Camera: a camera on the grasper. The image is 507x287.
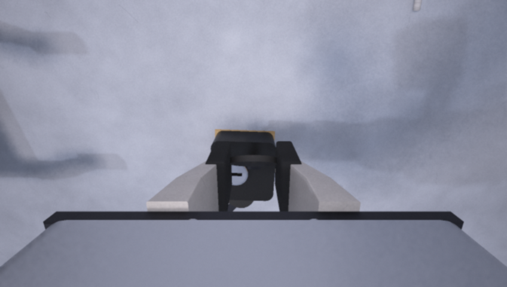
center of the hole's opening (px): (235, 174)
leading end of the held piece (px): (253, 168)
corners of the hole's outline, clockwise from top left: (228, 172), (242, 173), (241, 176), (228, 175)
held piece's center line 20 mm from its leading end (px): (253, 164)
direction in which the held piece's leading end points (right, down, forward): [0.01, 0.19, 0.98]
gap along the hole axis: 3 mm
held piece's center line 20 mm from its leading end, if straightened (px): (254, 181)
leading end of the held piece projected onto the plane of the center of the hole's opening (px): (253, 166)

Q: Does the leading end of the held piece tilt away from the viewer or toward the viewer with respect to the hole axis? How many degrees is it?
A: 29 degrees away

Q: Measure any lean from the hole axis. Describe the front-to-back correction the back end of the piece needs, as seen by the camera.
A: Leaning away from the camera

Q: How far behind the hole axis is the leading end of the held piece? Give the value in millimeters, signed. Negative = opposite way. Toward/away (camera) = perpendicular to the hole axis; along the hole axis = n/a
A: -7

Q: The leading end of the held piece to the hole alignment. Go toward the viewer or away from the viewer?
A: away

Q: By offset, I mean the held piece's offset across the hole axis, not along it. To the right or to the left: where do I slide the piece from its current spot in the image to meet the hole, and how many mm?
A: To the left, 12 mm

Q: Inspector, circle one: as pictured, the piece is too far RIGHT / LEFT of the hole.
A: Right
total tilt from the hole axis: 29 degrees
